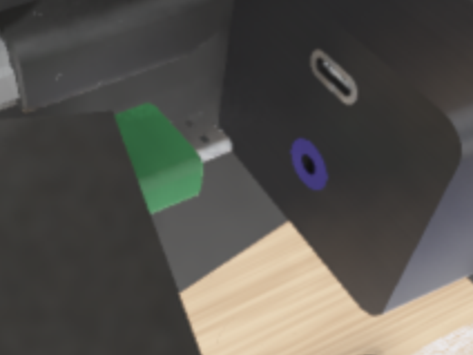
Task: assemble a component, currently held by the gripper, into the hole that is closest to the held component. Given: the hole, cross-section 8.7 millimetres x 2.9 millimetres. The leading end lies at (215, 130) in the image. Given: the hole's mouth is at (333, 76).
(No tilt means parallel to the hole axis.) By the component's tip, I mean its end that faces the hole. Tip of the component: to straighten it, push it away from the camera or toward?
Toward

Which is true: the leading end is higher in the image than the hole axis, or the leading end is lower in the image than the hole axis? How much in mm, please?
lower, 2 mm

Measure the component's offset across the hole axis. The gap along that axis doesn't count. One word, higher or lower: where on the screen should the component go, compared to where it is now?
higher

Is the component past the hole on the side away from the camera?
No

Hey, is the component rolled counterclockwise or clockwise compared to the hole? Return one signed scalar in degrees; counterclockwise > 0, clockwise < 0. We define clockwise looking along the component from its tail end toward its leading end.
+2
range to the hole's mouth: 11.5 cm
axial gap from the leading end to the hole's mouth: 22 mm
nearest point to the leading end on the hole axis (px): (207, 121)
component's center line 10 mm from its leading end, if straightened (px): (154, 152)
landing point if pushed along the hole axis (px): (342, 84)
